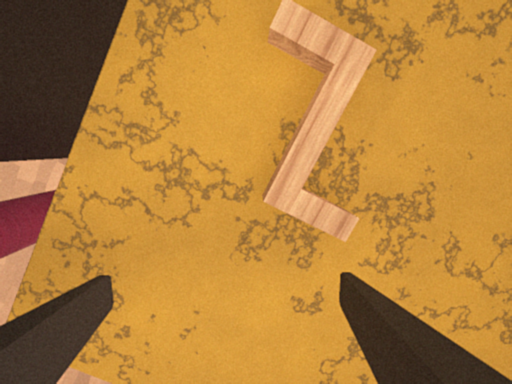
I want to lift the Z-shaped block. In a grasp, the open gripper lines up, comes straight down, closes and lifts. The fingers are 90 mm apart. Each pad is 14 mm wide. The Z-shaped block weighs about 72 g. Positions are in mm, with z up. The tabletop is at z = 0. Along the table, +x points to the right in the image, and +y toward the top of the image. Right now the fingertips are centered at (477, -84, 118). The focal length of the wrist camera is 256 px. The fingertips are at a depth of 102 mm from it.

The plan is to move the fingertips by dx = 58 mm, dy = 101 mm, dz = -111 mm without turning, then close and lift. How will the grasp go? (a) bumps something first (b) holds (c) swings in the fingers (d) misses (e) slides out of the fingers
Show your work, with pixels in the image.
Open fingertips: (255, 86) and (372, 87)
Their height above the table: 7 mm
Way in: clear.
The fingers overlap it by 17 mm from their tips.
Width at the pads: 28 mm
Once gripped, the pads press on it head-on.
Weight: about 72 g
Center of mass: (313, 130), 37 mm horizontally from the middle of where it's gripped
The pads can hold that.
Answer: b
